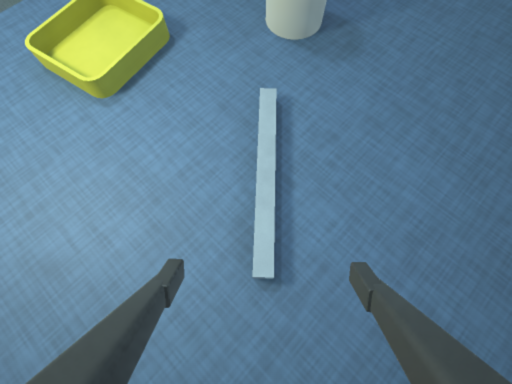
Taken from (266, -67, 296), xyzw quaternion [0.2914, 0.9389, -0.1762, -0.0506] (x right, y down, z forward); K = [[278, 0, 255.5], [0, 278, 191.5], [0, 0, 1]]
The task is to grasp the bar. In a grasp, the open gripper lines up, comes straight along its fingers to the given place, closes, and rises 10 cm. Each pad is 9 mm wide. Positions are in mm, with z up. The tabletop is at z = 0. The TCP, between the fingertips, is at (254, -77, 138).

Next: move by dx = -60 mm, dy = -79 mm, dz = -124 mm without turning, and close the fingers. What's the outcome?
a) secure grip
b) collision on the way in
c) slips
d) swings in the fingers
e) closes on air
a
